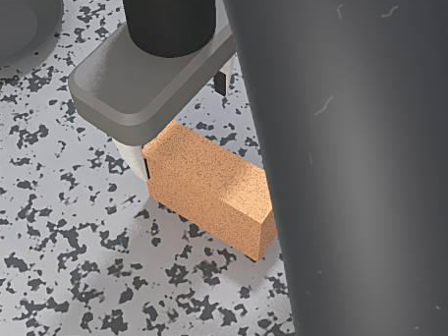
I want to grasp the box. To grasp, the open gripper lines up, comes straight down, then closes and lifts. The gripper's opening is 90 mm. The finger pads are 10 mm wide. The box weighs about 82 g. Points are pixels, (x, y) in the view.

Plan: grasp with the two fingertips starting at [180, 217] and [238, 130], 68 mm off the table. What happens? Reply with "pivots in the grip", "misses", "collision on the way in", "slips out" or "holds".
holds
